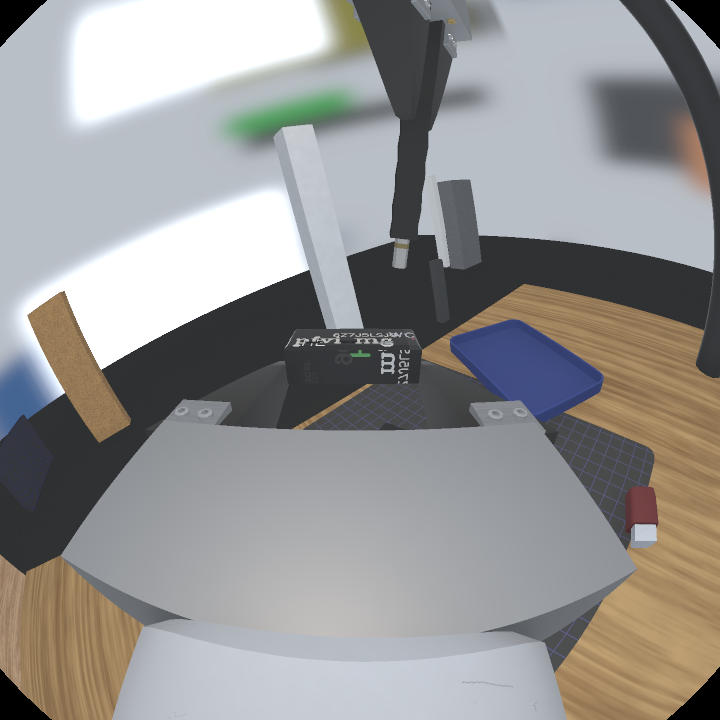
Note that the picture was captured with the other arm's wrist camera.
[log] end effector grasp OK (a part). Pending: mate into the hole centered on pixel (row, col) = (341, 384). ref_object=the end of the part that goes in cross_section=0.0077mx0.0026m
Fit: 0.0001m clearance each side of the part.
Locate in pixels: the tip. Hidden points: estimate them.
[399, 267]

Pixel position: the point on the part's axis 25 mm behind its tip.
[404, 223]

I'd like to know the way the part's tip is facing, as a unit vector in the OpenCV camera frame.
[-0.07, 0.83, 0.55]

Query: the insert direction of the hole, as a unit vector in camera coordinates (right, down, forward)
[0.00, 0.90, 0.43]

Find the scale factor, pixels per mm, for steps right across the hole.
2.3

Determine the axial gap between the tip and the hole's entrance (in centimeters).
2.74

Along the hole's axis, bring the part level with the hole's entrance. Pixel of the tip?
[397, 315]

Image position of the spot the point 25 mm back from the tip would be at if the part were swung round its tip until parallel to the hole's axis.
[400, 222]

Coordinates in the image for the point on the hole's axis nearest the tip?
[386, 280]

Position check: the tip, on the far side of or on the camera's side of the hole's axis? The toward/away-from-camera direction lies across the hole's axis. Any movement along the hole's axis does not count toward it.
Far side

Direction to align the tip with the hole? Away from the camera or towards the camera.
Towards

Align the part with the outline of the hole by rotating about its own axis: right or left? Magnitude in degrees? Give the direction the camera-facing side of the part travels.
Can't tell exactly from this view: probably between 17° left and 16° right. A closer look or another angle would help.

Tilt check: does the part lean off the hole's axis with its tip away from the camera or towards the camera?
Away

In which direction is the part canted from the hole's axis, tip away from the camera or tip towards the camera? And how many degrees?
8° away

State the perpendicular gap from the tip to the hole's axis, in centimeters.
4.20
